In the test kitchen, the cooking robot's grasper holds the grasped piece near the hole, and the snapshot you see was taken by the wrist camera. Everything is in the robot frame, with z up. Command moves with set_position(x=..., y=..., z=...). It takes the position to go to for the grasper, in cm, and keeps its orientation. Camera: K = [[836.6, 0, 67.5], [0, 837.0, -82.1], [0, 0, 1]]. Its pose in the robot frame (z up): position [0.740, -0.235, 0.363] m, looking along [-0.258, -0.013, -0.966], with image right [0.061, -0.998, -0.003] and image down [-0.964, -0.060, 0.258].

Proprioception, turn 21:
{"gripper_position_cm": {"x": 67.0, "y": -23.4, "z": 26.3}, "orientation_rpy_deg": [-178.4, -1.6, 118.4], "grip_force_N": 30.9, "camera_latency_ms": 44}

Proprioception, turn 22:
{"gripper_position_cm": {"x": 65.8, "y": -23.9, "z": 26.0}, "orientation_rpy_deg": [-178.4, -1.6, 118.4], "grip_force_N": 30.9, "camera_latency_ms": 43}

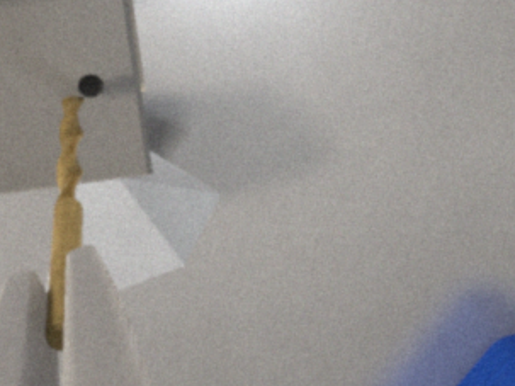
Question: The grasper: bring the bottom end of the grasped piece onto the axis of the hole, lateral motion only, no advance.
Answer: set_position(x=66.0, y=-24.2, z=26.0)
